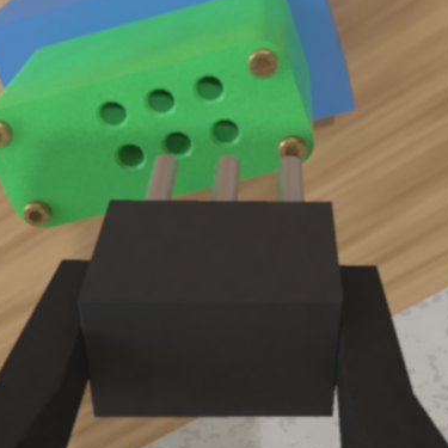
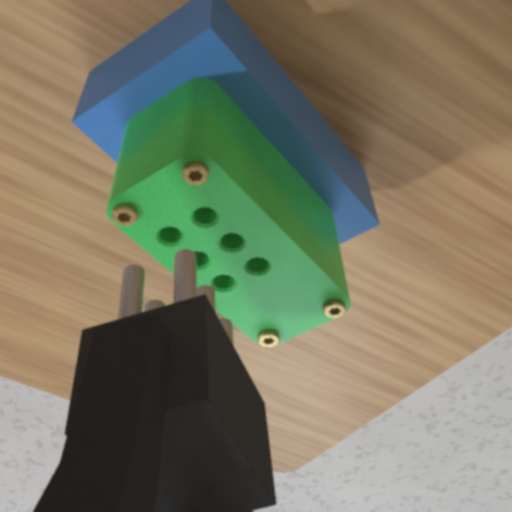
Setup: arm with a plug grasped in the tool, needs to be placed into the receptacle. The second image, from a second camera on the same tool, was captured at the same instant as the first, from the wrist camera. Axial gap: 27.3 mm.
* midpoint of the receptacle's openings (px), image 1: (169, 124)
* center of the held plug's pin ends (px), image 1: (228, 189)
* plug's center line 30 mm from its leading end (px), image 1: (216, 317)
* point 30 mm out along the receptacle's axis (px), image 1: (144, 204)
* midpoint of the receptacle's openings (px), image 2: (214, 252)
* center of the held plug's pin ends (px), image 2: (179, 299)
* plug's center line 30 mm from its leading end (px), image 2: (178, 428)
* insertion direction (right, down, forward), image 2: [0.00, -0.55, 0.83]
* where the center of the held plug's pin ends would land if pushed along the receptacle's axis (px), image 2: (186, 213)
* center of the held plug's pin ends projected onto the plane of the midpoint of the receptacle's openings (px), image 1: (237, 118)
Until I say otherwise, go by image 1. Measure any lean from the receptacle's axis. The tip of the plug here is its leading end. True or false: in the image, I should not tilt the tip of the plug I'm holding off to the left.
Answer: True
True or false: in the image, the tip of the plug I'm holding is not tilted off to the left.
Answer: False
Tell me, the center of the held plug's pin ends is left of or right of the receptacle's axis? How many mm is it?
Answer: right, 15 mm
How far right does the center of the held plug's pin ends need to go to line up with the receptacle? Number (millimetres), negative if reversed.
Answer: -15
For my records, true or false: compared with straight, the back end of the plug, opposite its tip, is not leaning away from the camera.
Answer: False
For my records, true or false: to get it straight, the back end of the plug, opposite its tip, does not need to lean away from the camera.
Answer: True
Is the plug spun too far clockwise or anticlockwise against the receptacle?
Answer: clockwise
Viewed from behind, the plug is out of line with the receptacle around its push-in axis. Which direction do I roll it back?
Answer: Counterclockwise
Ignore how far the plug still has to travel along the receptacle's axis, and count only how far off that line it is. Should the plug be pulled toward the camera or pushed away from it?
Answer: pushed
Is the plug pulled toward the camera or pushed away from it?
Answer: pulled
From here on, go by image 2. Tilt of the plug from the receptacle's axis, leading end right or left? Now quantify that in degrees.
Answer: left, 3°
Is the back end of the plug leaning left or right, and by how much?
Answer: Right, 3°
